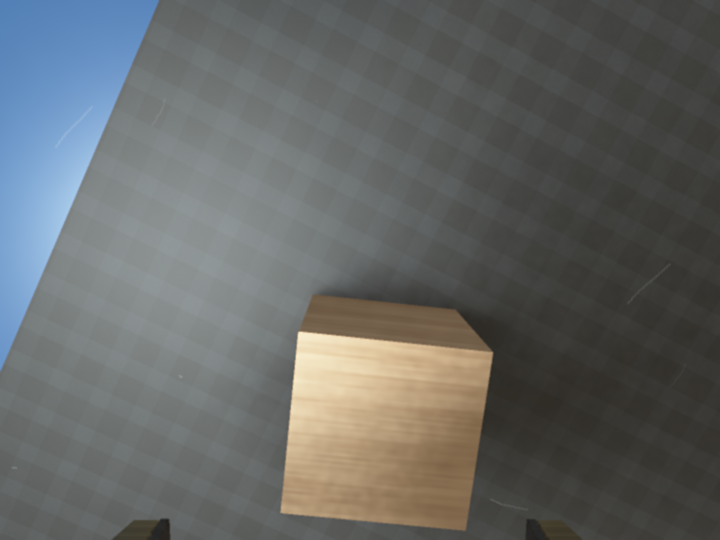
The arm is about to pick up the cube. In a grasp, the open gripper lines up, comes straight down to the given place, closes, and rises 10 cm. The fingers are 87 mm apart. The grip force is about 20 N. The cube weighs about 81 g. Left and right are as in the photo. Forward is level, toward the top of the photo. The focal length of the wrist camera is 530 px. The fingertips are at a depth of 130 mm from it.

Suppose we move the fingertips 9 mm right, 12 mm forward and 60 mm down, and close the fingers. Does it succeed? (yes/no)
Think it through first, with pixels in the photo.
Open fingertips: (252, 397) and (497, 398)
Their height above the table: 6 mm
Way in: clear.
The fingers overlap it by 45 mm from their tips.
Width at the pads: 51 mm
Once gripped, the pads press on it about 5° from head-on.
Weight: about 81 g
Center of mass: (379, 397), 8 mm horizontally from the middle of where it's gripped
The pads can hold that.
Answer: yes

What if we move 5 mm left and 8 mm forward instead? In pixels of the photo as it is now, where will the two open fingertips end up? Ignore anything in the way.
(148, 508) and (505, 508)
